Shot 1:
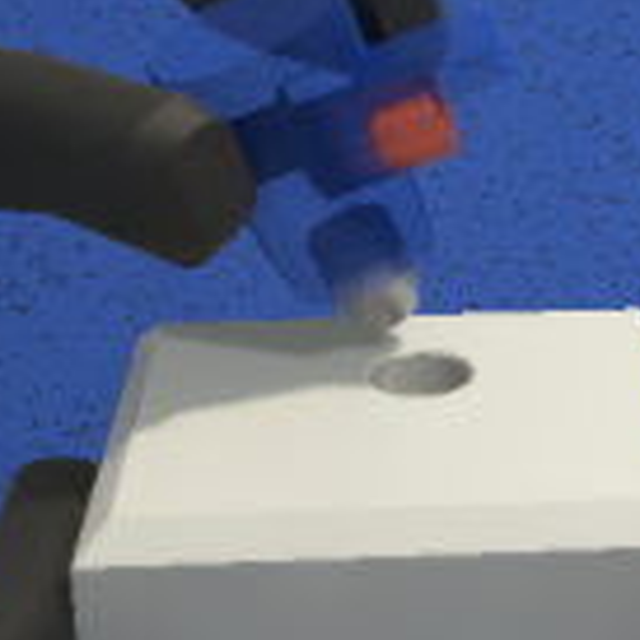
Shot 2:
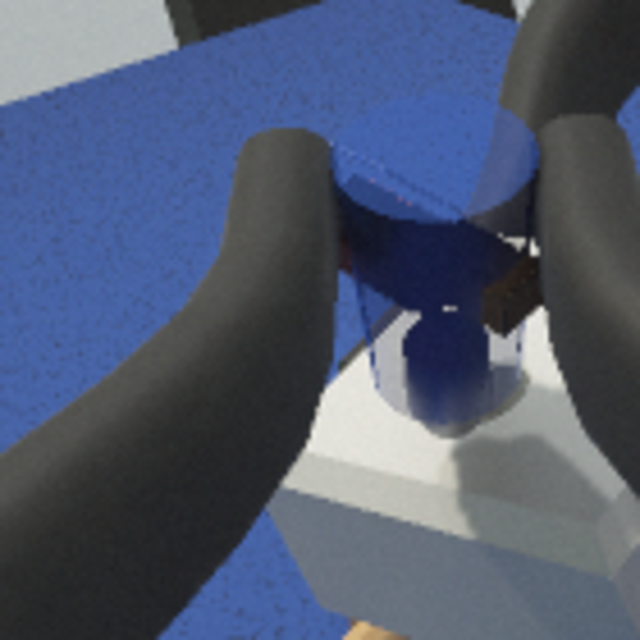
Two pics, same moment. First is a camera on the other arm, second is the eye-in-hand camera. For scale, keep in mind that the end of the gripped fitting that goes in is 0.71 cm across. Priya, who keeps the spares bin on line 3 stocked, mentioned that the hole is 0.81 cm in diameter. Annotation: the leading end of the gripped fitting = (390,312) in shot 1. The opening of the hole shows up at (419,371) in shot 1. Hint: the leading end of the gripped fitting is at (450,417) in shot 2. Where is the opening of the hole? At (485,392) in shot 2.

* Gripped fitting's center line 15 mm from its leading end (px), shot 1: (312,159)
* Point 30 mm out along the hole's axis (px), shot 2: (342,103)
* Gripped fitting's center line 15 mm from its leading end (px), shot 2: (442,278)
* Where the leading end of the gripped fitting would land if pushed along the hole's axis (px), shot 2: (462,441)
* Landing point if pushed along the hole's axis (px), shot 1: (391,341)
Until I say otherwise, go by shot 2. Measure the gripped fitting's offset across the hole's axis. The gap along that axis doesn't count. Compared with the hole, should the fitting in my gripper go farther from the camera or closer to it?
It should go farther from the camera.
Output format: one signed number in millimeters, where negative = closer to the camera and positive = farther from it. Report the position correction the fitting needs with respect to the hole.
5.0
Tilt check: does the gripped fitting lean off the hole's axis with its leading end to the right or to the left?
Left
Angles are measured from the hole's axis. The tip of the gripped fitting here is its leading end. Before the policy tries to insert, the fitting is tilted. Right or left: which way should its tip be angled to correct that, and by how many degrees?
Right, 17 degrees
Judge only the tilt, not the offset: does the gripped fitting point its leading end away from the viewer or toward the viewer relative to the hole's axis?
Away
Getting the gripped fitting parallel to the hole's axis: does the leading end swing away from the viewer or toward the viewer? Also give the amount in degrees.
Toward, 16 degrees
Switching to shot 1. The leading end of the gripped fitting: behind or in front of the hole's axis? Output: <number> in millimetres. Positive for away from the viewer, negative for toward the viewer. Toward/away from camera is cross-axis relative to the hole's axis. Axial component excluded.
+5.7
